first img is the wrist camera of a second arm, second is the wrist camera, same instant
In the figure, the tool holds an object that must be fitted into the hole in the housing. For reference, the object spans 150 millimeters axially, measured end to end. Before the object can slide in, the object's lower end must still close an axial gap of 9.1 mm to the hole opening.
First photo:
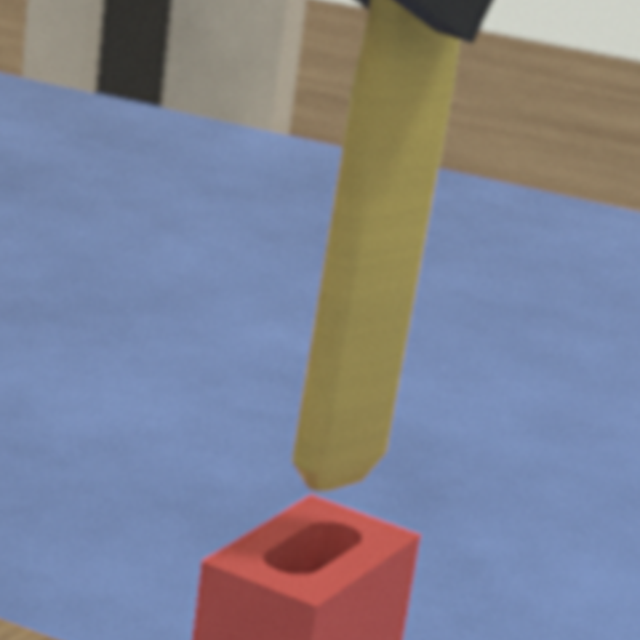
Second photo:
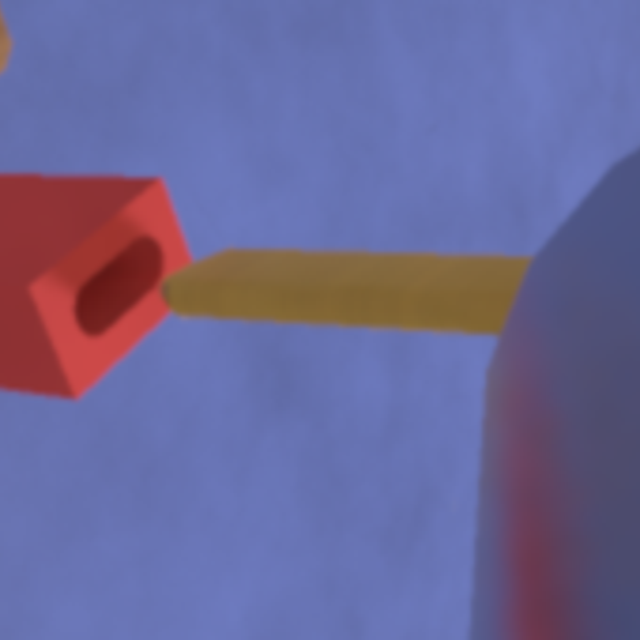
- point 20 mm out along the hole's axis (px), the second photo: (232, 294)
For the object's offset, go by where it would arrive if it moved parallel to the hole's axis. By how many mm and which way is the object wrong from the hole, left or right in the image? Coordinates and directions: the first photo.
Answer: 1.6 mm right
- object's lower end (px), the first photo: (335, 482)
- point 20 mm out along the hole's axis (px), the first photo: (333, 415)
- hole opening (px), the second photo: (120, 285)
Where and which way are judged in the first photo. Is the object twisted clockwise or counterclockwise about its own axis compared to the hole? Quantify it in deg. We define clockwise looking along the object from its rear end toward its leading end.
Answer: 13° clockwise
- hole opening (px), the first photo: (313, 547)
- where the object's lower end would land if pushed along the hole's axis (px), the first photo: (326, 541)
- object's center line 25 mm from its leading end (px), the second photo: (335, 287)
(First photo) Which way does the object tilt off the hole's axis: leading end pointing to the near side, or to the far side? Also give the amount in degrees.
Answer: 2° to the near side
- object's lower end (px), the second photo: (183, 280)
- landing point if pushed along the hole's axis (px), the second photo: (133, 276)
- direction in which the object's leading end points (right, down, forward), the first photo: [-0.12, 0.90, 0.41]
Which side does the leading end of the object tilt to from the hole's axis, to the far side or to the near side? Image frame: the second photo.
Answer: near side
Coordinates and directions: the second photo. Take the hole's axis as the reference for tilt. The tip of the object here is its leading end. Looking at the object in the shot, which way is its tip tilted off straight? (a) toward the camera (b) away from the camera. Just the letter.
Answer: a
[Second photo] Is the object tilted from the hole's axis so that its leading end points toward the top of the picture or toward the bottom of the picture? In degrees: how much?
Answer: 1° down
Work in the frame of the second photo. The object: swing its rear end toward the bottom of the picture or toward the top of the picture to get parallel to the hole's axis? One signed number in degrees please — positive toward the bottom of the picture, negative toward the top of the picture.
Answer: 1
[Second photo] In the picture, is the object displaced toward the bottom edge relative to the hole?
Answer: No
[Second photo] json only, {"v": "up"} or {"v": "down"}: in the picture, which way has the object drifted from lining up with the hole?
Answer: {"v": "up"}
